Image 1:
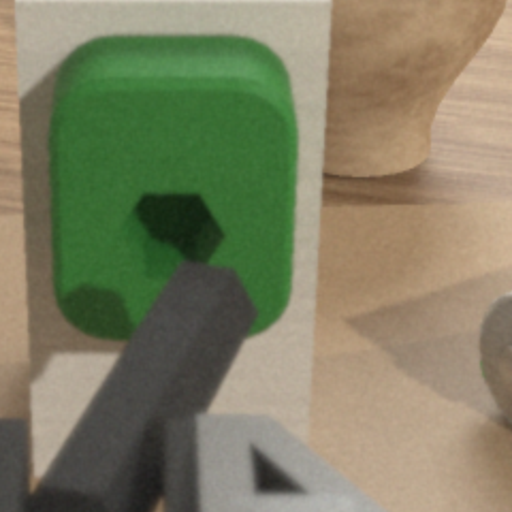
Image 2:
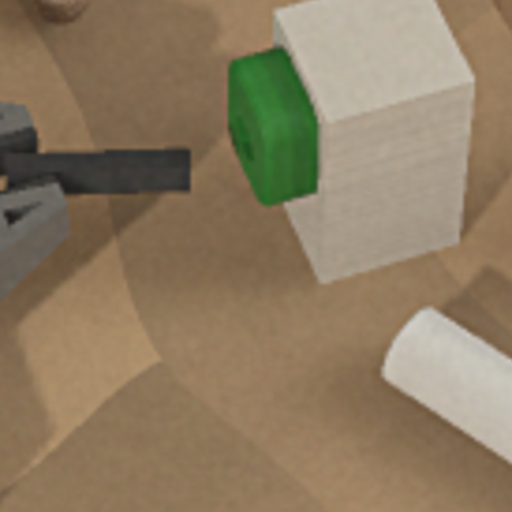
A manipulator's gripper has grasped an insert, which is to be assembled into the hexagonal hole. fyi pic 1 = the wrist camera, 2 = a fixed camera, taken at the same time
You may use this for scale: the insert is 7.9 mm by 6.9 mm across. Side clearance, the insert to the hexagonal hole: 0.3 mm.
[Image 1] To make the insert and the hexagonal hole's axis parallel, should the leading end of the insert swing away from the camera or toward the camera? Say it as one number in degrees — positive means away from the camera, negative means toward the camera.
-1
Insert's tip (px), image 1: (207, 304)
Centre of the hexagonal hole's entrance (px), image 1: (170, 235)
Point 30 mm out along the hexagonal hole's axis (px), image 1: (174, 448)
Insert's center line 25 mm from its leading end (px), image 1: (101, 488)
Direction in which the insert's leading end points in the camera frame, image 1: [0.29, -0.49, 0.82]
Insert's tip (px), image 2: (190, 169)
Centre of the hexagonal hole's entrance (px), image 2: (245, 139)
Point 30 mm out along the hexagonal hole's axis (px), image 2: (74, 188)
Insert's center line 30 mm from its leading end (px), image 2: (8, 175)
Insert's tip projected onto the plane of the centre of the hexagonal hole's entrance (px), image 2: (250, 152)
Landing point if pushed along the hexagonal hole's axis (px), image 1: (204, 238)
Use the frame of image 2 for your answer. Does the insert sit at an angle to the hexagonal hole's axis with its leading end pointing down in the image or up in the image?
Down
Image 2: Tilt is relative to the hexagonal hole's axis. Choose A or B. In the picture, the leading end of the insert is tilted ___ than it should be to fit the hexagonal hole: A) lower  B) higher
A
